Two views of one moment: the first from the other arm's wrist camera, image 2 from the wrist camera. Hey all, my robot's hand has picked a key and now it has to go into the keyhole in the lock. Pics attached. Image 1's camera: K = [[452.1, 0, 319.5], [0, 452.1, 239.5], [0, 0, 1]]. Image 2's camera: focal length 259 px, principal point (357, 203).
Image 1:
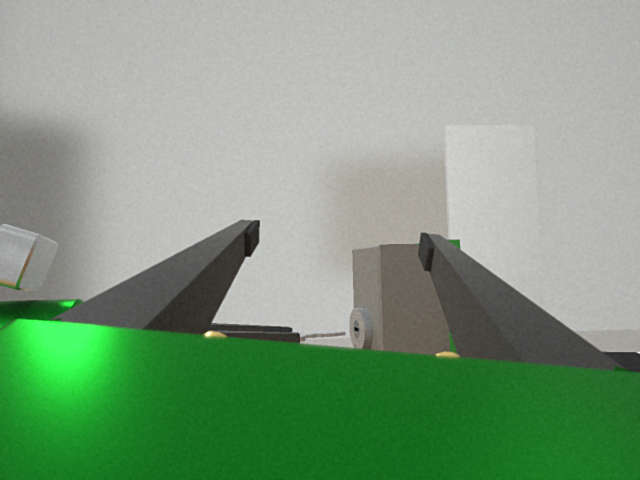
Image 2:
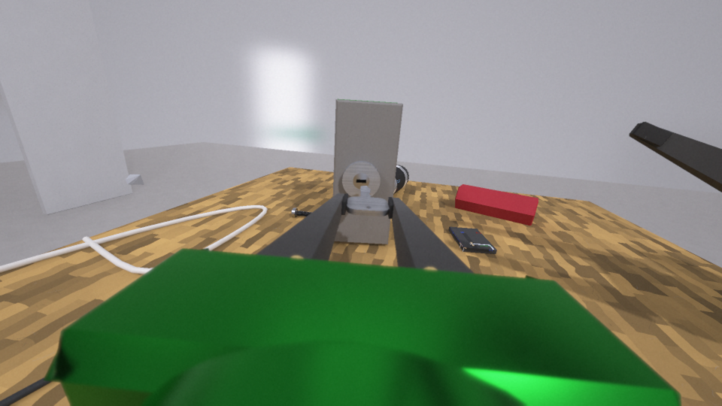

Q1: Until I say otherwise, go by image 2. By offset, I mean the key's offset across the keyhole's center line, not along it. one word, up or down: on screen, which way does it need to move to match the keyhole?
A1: up

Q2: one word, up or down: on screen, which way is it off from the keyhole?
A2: down

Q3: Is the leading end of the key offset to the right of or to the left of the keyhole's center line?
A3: right

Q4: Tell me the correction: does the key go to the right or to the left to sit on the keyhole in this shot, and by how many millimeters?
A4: To the left, 3.2 millimeters

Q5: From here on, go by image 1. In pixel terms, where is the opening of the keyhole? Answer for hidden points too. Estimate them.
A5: (356, 329)

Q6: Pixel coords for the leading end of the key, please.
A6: (345, 333)

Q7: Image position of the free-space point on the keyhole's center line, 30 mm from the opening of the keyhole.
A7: (318, 331)

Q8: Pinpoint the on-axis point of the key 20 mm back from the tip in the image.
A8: (319, 335)

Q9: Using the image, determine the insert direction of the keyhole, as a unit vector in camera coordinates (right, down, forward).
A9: [0.96, 0.00, 0.29]

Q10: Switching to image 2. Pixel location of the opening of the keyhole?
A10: (361, 181)

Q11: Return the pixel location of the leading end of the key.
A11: (365, 187)

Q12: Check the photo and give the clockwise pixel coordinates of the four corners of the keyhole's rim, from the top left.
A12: (356, 179), (366, 179), (366, 183), (356, 182)

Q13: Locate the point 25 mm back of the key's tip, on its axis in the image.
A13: (366, 196)

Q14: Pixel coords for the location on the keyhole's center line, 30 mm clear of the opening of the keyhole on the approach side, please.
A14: (361, 191)

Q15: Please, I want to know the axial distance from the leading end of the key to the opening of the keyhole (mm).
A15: 10.5

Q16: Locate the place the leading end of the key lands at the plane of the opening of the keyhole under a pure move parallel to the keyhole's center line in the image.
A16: (365, 183)

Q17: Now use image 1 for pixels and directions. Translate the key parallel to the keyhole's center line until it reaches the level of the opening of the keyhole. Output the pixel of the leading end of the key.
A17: (358, 332)

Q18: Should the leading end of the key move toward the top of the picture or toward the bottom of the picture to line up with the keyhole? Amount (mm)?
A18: 2.5 mm up
